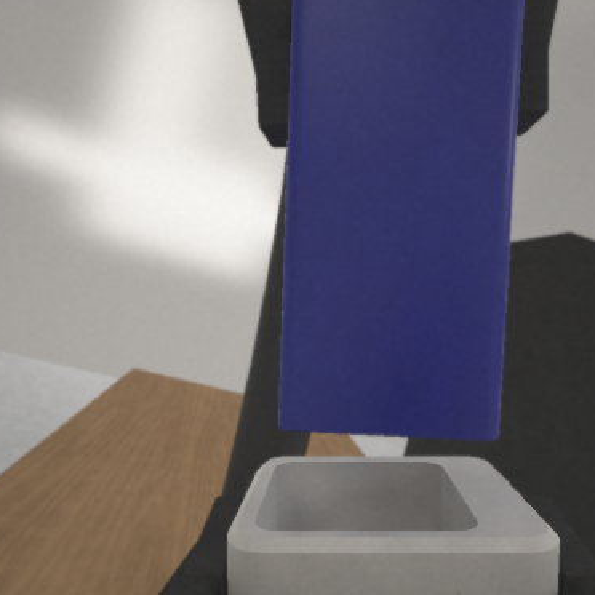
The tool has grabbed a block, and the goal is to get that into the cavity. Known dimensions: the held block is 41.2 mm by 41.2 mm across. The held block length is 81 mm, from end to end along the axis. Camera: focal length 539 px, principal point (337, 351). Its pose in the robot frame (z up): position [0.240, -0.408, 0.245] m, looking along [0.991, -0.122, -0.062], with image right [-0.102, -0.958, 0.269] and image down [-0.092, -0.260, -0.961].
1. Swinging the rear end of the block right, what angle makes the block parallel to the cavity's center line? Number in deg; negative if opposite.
-2.1
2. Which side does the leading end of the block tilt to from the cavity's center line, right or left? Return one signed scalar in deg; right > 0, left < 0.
-2.1
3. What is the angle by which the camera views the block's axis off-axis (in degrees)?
79.7
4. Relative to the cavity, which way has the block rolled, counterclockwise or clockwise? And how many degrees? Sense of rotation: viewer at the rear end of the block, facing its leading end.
2.5 degrees clockwise
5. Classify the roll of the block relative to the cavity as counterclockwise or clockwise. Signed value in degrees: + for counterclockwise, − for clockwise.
-2.5
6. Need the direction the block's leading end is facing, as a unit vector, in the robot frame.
[-0.02, -0.23, -0.97]
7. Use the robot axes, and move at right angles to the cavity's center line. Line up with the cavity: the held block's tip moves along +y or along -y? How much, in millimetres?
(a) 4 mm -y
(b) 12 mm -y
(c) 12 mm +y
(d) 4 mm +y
d
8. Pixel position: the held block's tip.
(383, 416)
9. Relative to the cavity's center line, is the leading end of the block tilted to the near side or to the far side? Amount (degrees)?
1.7 degrees to the near side
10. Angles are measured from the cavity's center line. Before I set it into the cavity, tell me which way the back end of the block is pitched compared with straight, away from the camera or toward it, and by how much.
Away from the camera by 1.7°
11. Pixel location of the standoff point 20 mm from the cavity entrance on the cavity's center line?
(362, 406)
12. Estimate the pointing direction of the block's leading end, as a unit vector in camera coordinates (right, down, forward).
[-0.04, 1.00, 0.06]
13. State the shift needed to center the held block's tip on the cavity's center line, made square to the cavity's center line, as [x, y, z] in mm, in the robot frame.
[6.5, 3.5, -1.0]
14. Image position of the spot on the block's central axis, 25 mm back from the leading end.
(388, 302)
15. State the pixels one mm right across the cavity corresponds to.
4.3
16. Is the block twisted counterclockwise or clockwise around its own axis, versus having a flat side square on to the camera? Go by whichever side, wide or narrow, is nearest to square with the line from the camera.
counterclockwise
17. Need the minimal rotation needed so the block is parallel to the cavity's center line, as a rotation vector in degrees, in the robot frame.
[-2, -1, 0]
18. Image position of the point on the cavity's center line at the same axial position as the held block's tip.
(362, 410)
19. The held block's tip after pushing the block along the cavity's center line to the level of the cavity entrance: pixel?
(382, 500)
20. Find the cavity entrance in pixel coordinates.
(362, 490)
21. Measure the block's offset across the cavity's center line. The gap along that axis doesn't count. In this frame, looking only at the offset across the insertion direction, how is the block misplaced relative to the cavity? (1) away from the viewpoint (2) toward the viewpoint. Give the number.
2
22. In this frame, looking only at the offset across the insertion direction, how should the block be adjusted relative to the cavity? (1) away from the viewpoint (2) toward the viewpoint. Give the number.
1
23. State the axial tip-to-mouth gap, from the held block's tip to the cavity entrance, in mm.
19
